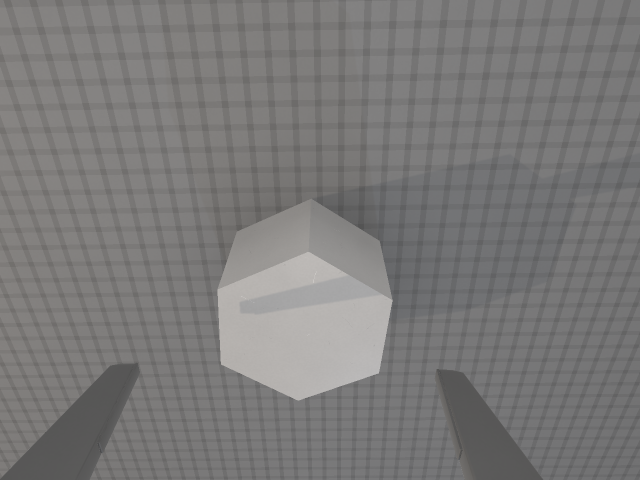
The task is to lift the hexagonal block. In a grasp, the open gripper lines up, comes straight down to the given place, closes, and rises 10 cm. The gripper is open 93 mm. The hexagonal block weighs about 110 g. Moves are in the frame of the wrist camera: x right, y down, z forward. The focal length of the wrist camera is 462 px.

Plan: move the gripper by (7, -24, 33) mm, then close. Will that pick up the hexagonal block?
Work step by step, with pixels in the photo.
Open fingertips: (191, 281) and (432, 286)
Their height above the table: 19 mm
Way in: clear.
The fingers overlap it by 21 mm from their tips.
Width at the pads: 58 mm
Once gripped, the pads press on it head-on.
Weight: about 110 g
Center of mass: (304, 299), 7 mm horizontally from the middle of where it's gripped
The pads can hold that.
Answer: Yes.

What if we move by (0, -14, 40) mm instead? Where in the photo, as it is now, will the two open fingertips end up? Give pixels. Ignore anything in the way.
(178, 305) and (410, 310)

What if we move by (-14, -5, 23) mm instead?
(126, 336) and (381, 341)

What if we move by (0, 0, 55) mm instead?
(189, 332) and (403, 336)

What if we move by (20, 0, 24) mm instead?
(218, 349) and (472, 354)
